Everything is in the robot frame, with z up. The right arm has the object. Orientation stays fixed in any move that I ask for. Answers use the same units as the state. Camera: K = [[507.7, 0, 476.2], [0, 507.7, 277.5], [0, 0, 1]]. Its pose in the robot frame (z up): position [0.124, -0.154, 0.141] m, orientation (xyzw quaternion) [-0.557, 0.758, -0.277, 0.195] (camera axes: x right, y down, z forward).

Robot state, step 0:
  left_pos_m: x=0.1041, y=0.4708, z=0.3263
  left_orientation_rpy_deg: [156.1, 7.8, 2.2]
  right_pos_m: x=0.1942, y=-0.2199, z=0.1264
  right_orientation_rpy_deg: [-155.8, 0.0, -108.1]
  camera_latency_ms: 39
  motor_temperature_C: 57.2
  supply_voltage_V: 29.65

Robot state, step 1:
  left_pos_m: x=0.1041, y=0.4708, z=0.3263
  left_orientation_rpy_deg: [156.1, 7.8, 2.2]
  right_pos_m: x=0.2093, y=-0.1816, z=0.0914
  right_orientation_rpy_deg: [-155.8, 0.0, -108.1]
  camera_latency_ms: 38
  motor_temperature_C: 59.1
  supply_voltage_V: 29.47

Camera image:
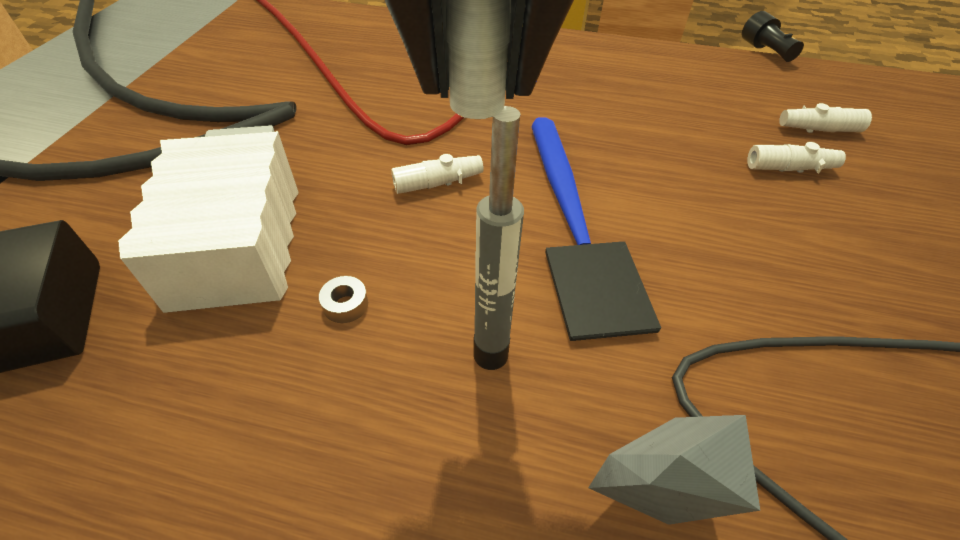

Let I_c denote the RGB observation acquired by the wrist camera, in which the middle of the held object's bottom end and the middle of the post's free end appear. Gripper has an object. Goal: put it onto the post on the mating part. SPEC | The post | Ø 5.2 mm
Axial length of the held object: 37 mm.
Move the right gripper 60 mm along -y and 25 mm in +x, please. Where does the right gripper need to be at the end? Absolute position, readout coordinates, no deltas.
x=0.2343, y=-0.2416, z=0.0914
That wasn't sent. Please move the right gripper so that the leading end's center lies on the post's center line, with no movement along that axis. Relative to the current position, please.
x=-0.0043, y=-0.0044, z=0.0000
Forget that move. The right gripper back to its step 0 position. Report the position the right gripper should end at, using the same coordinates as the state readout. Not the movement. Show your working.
Now at x=0.2093, y=-0.1816, z=0.0914
Move by x=-0.0151, y=-0.0383, z=0.0350
x: 0.2093 - 0.0151 = 0.1942
y: -0.1816 - 0.0383 = -0.2199
z: 0.0914 + 0.0350 = 0.1264
Answer: x=0.1942, y=-0.2199, z=0.1264
